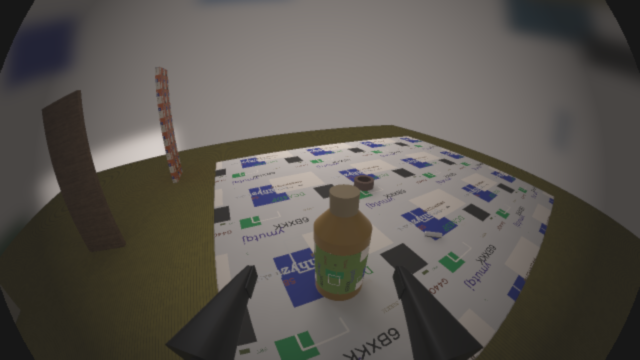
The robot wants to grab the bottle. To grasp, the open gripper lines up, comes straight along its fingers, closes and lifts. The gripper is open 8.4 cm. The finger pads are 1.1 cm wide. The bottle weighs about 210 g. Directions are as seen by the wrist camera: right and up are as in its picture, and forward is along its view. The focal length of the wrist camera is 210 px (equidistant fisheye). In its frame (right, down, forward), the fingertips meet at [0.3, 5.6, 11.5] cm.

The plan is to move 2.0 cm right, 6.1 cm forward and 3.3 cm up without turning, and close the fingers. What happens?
The fingers miss it, and close on air.

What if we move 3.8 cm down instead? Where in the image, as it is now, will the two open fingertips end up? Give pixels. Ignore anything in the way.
[262, 318] and [387, 319]

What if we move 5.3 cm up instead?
[252, 184] and [398, 185]

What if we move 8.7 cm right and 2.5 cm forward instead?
[386, 255] and [475, 245]

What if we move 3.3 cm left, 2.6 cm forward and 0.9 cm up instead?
[225, 241] and [337, 246]

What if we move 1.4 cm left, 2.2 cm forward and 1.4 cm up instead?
[245, 238] and [366, 241]

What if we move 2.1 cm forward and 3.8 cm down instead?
[268, 302] and [379, 303]

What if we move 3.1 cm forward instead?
[268, 253] and [380, 254]

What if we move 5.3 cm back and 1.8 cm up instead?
[213, 281] and [442, 281]
